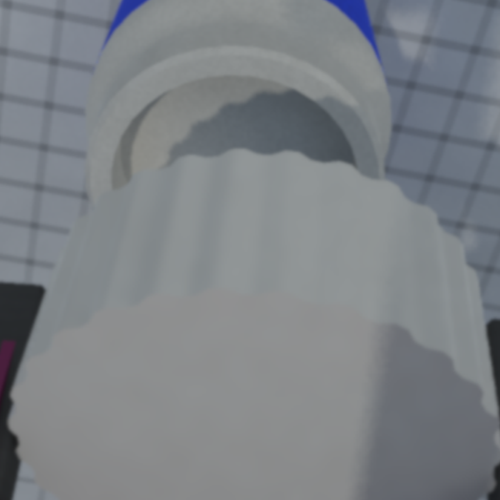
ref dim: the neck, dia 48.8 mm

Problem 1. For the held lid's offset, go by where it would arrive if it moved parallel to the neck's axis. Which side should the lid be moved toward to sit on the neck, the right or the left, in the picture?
left
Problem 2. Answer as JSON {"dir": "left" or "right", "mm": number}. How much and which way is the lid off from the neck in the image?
{"dir": "right", "mm": 5.0}
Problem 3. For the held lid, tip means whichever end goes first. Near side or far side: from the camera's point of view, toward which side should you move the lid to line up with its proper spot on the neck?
Far side
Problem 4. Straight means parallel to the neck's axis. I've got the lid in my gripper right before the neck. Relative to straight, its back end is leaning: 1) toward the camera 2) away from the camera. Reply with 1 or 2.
2
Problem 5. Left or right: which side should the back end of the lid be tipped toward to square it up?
Right
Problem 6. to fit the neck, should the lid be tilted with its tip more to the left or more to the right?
left
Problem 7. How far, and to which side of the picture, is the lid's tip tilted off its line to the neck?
3.5° to the right
